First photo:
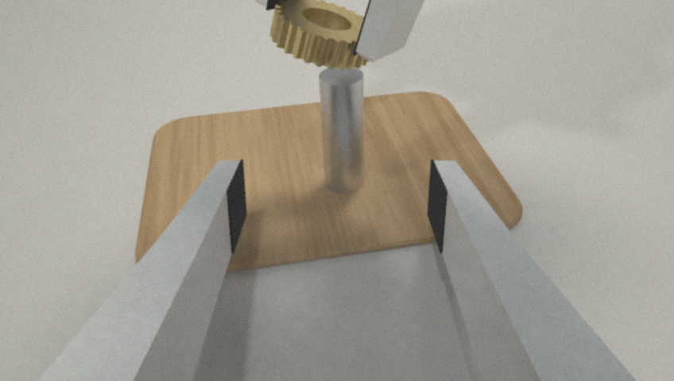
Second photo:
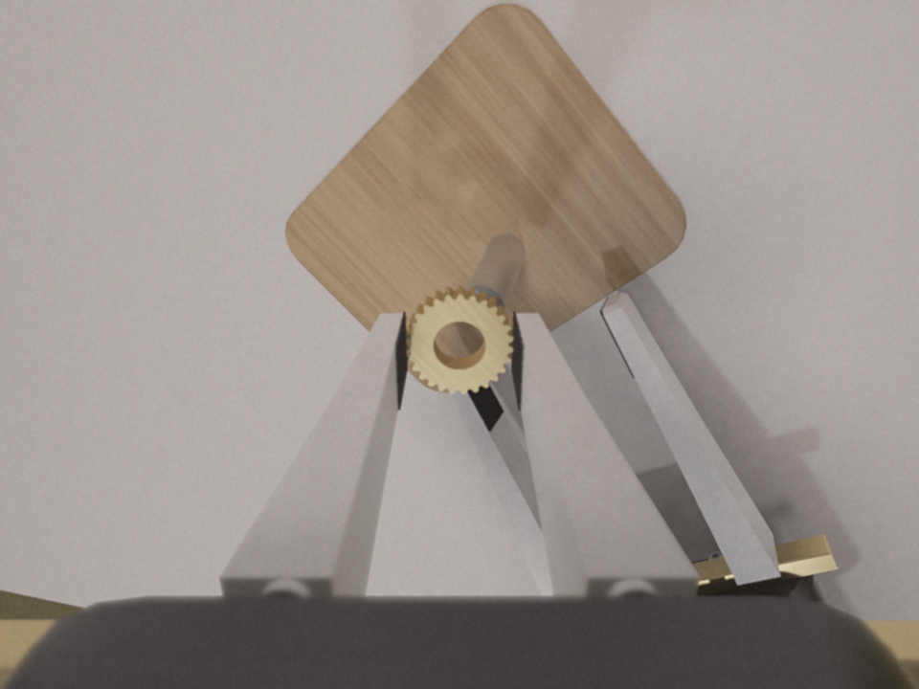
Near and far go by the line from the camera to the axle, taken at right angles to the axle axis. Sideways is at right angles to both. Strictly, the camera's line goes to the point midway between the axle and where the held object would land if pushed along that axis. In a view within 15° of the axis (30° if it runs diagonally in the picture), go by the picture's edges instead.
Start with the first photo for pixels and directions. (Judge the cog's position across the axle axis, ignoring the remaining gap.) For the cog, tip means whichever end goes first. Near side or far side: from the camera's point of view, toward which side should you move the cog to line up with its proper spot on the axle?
Far side
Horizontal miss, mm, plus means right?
-5.3 mm
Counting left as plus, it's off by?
5.3 mm
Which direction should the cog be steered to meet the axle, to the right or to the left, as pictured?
It should be steered to the right.
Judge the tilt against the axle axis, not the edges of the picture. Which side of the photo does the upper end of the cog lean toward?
The right.
